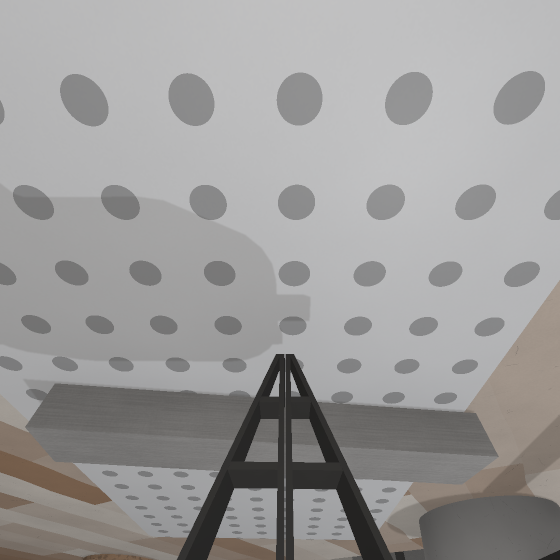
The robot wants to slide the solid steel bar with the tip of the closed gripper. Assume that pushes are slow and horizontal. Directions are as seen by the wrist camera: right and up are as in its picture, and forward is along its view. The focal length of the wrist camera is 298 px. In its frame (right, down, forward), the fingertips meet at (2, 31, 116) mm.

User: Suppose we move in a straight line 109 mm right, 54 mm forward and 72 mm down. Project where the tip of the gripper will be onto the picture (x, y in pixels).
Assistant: (474, 460)

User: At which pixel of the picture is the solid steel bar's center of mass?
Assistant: (269, 436)

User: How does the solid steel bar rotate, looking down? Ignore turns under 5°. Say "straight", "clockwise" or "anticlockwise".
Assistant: clockwise
